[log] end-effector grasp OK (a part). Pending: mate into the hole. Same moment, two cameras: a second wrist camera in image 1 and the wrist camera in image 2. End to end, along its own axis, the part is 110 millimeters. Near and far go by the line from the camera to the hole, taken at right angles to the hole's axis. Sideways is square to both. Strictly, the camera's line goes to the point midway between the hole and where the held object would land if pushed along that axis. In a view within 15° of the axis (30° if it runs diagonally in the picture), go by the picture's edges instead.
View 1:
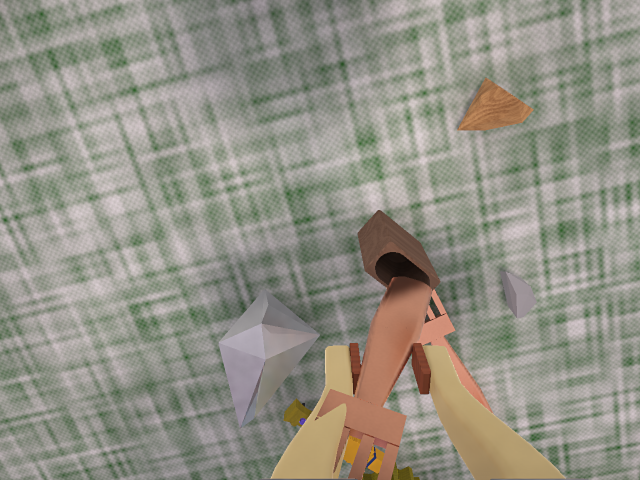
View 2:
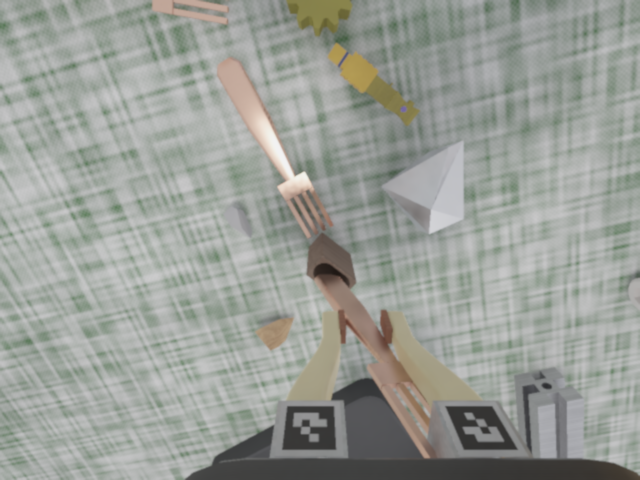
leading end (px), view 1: (412, 282)
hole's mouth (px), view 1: (402, 276)
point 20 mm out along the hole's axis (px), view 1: (412, 301)
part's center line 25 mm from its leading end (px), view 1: (401, 314)
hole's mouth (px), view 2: (331, 278)
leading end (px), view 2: (325, 276)
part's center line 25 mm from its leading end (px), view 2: (342, 299)
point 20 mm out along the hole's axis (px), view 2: (332, 296)
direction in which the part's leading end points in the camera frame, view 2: [-0.31, -0.33, 0.89]
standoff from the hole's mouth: 1.5 mm
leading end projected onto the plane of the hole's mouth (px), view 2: (325, 275)
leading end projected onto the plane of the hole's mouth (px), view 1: (412, 280)

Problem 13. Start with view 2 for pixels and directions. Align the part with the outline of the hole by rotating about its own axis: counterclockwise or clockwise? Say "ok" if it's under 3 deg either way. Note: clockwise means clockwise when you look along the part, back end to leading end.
clockwise

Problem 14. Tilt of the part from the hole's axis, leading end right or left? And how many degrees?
18 deg left

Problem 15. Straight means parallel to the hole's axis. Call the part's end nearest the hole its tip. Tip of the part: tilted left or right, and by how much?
Left by 18°

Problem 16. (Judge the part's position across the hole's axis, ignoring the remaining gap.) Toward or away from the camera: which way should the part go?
Away from the camera

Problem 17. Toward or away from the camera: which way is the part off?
Toward the camera

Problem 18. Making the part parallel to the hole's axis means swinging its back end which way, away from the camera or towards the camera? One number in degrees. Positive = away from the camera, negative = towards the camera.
-1

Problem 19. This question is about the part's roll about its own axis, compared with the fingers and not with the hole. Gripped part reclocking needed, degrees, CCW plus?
+10°

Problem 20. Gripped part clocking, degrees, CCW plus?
-10°
